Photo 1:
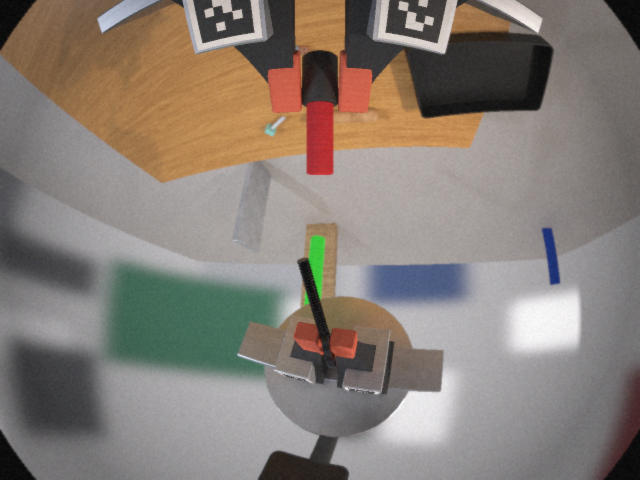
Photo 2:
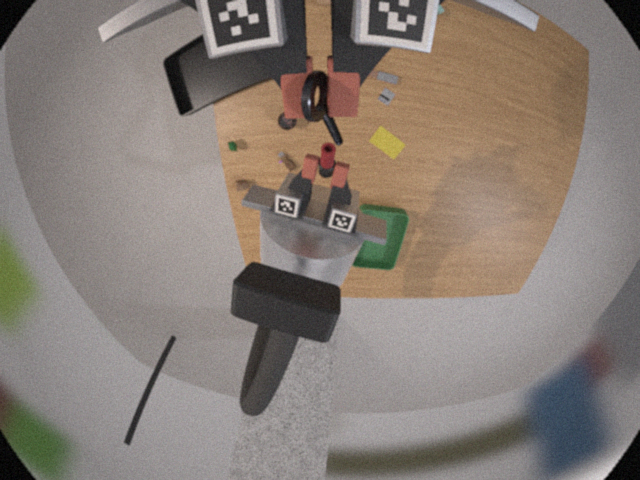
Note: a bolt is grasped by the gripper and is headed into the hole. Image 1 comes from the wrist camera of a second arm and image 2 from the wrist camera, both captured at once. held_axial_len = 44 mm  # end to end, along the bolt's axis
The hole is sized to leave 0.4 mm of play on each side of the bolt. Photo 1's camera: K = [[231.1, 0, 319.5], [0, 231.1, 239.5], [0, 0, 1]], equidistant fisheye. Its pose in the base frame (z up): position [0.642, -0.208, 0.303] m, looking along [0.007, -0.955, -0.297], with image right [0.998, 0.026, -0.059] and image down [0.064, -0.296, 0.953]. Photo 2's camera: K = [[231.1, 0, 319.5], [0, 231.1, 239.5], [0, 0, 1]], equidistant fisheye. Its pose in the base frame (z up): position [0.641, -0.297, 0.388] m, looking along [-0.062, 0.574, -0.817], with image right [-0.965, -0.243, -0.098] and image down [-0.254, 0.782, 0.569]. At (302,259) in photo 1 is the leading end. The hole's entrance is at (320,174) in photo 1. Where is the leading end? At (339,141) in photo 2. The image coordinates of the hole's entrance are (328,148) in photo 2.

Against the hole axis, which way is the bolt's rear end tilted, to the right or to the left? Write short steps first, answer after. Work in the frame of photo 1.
Leading end at (302,259)
30 mm back along its center line: (324,335)
If it were straight, that would be at (305,332)
The difference has a component of 19.0 px to the right
At about 2.72 px/mm, that's 19.0 / 2.72 = 7.0 mm
Its rear end leans asin(7.0 / 30) = 13° that way, so its leading end points to the left
So: Right
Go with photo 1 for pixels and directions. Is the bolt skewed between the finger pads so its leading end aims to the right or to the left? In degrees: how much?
14 degrees left
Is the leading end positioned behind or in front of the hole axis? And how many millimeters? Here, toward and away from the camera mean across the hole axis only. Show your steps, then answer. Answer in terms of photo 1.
Photo 1: leading end at (302,259), hole at (320,174)
Photo 2: leading end at (339,141), hole at (328,148)
Let g be the gap along the axis, d the offset away from photo 1's camera, and s the offset to the right in photo 1
s ≈ -5.7 mm
In photo 1 it looks 26.0 mm out along the axis: 1.0 g - 0.05 d = 26.0
In photo 2 it looks 3.5 mm out along the axis: 0.4 g + 0.89 d + 0.19 s = 3.5
Solving: g = 25.7 mm, d = -6.4 mm
So: 6.4 mm in front
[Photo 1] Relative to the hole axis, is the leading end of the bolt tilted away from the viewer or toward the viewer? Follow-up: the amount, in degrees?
6 degrees away
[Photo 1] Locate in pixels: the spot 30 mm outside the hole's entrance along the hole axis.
(320,262)
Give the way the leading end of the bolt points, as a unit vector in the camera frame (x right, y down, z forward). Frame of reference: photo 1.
[-0.24, -0.95, -0.22]
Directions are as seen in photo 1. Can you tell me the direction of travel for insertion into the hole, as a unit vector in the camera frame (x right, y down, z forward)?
[0.00, -0.95, -0.32]
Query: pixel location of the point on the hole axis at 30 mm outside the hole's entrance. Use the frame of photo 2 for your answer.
(331,121)
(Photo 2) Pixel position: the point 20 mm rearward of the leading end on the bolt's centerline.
(328,120)
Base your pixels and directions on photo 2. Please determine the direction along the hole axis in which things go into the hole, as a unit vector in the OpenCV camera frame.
[0.00, 0.02, 1.00]
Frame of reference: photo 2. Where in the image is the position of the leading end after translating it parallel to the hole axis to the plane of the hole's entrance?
(335,162)
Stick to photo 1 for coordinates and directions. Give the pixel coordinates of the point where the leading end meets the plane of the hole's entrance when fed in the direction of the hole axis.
(300,175)
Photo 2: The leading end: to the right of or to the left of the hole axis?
Right
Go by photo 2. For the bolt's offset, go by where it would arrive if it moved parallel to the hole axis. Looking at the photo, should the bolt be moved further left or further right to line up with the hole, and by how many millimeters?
Further left, 4.5 mm
